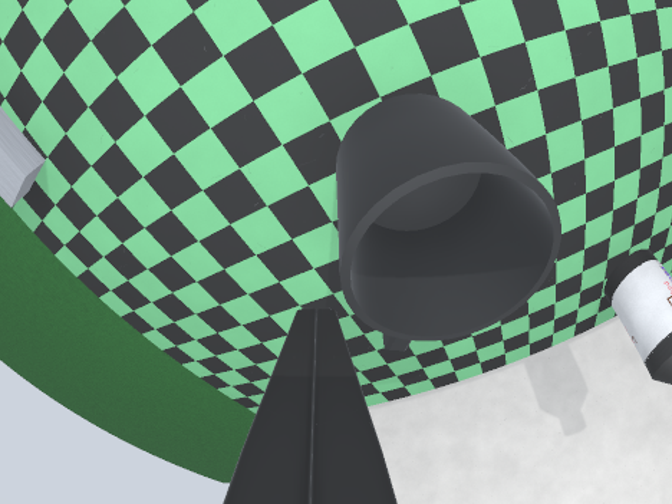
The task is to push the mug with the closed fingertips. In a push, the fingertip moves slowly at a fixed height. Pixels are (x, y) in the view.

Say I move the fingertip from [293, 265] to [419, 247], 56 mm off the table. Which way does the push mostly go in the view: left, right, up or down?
right

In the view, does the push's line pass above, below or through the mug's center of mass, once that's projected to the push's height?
Through it

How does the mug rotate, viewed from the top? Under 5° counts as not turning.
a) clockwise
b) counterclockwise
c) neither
c
